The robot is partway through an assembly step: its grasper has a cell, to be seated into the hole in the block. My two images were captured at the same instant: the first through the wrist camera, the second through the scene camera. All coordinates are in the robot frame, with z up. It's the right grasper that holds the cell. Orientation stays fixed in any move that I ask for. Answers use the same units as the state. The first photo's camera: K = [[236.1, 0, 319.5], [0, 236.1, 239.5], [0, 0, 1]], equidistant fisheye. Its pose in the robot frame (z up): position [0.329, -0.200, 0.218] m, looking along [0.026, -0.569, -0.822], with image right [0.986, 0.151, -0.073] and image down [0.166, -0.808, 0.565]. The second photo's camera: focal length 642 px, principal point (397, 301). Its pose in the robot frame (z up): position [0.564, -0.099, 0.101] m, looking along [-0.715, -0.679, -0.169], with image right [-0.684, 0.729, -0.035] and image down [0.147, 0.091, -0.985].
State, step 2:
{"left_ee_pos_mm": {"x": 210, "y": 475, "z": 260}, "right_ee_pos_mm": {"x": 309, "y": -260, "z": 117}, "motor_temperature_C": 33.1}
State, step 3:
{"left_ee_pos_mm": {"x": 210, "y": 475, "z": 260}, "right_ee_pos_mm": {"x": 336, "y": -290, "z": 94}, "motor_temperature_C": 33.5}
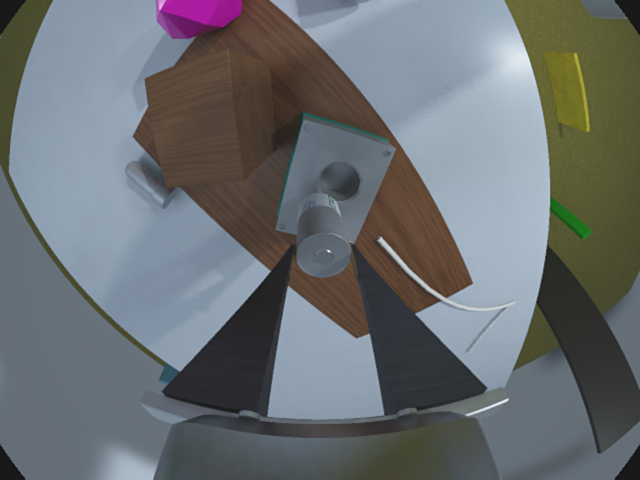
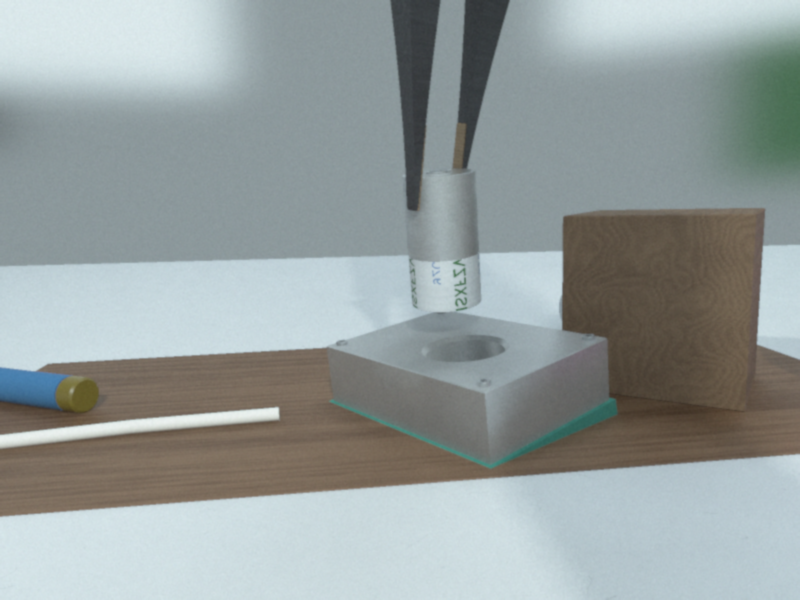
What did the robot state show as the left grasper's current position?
{"x": 210, "y": 475, "z": 260}

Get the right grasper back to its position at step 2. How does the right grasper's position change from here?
{"x": -27, "y": 30, "z": 23}

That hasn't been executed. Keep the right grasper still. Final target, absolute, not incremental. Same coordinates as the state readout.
{"x": 336, "y": -290, "z": 94}

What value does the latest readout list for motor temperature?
33.5 C

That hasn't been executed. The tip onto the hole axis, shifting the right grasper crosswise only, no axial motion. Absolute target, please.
{"x": 351, "y": -269, "z": 93}
